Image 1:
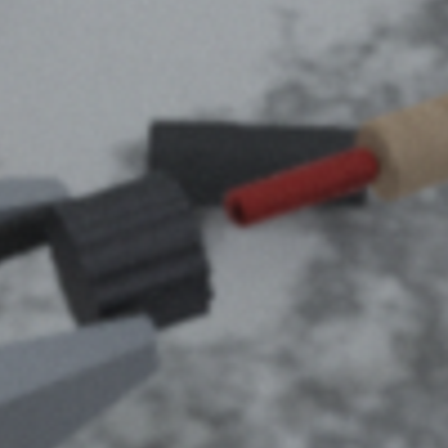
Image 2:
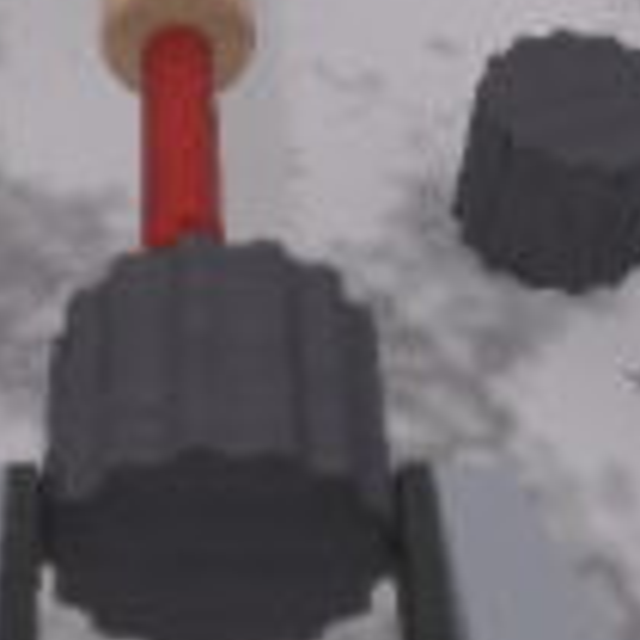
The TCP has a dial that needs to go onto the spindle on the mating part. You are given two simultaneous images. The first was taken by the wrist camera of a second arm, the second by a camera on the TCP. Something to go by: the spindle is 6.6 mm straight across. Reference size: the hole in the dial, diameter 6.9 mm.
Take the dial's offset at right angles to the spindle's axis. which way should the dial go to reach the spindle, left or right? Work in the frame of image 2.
left

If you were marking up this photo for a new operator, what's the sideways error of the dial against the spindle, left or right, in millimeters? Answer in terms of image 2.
Right, 2.1 mm

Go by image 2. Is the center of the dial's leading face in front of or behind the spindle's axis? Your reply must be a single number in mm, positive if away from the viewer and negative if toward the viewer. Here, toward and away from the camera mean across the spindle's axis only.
1.0
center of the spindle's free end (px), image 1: [229, 212]
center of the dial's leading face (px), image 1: [182, 243]
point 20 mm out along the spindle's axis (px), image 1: [115, 252]
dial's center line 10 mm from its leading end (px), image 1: [124, 262]
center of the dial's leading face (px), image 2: [215, 354]
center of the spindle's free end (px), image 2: [183, 257]
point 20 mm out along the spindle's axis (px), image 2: [189, 458]
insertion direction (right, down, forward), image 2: [-0.04, -0.77, 0.64]
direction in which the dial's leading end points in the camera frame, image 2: [-0.02, -0.77, 0.64]
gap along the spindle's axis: 9.4 mm
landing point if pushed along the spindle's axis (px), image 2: [211, 265]
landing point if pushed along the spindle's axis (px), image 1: [235, 225]
